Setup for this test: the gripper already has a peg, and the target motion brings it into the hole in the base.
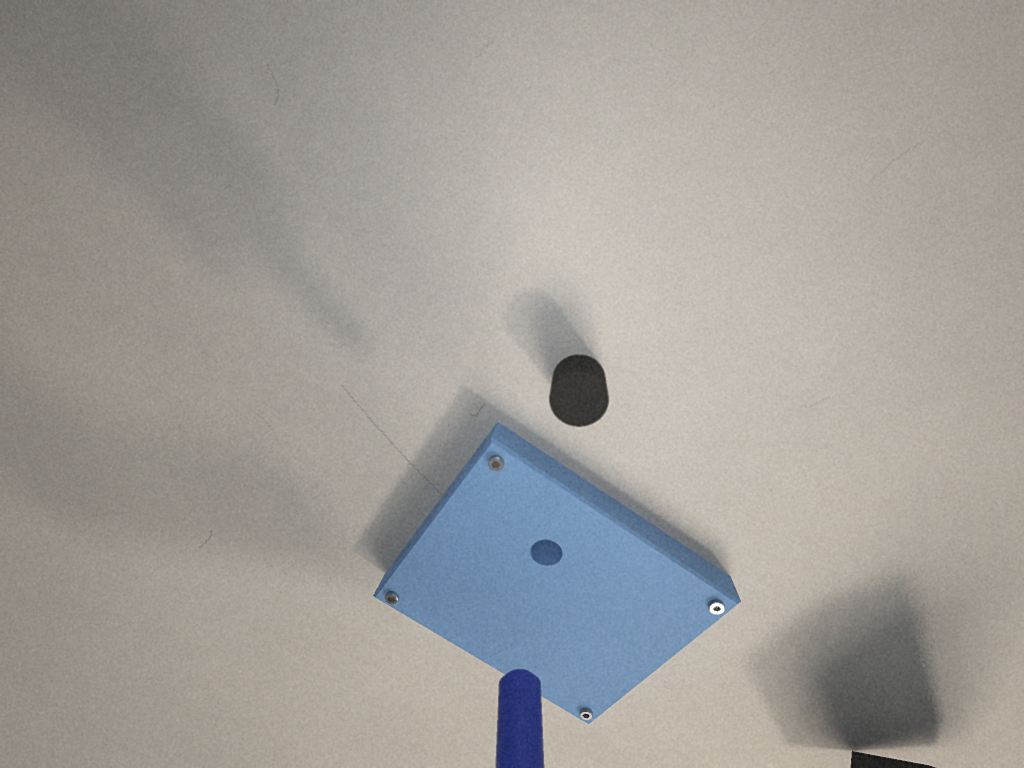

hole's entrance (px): (546, 552)
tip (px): (519, 677)
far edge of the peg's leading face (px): (518, 686)
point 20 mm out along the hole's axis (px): (541, 603)
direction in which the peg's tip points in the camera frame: [0.00, -0.44, 0.90]
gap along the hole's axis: 44.3 mm
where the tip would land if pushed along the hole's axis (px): (536, 544)
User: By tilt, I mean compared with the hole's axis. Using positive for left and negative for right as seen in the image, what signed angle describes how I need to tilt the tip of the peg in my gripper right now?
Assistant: -7°
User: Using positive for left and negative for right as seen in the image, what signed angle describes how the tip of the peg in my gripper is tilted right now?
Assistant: 7°
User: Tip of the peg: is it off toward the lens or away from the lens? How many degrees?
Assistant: Toward the lens, 5°
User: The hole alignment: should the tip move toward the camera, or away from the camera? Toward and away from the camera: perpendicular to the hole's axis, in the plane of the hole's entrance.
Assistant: away
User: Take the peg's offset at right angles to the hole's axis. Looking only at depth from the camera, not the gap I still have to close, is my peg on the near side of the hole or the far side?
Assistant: It's on the near side.
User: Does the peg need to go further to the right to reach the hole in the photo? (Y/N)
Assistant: Y
